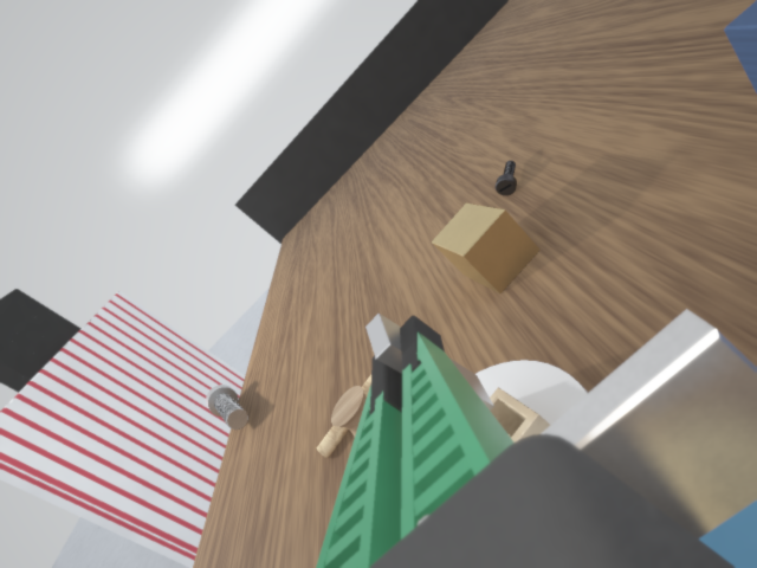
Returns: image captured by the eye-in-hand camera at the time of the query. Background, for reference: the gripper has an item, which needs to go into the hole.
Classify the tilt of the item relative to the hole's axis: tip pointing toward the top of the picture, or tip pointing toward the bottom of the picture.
Up
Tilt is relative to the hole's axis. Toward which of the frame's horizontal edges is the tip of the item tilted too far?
Toward the top edge
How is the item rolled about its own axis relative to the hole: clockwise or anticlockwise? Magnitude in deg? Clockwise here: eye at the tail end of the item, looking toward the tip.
19.8° clockwise
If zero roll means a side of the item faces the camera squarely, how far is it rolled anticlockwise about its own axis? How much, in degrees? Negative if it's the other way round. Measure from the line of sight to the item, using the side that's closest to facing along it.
-24.5
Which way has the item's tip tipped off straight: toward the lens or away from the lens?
Away from the lens, by 8.8°.
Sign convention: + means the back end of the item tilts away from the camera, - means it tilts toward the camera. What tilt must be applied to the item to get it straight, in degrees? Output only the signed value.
+8.8
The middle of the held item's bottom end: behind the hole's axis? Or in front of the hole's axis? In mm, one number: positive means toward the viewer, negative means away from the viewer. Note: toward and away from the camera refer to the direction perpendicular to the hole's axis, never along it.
-6.0
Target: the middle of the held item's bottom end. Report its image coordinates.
[479, 396]
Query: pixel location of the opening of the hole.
[503, 415]
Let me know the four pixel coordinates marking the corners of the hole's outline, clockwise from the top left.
[497, 397], [525, 417], [510, 436], [483, 414]
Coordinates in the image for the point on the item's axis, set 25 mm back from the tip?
[432, 368]
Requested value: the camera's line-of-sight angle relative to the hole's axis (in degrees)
48.0
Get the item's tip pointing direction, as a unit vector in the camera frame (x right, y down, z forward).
[0.72, 0.48, 0.51]
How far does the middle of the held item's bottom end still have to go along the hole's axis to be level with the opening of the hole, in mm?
8.7 mm
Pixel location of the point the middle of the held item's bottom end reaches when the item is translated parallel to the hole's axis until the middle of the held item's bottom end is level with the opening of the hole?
[494, 408]
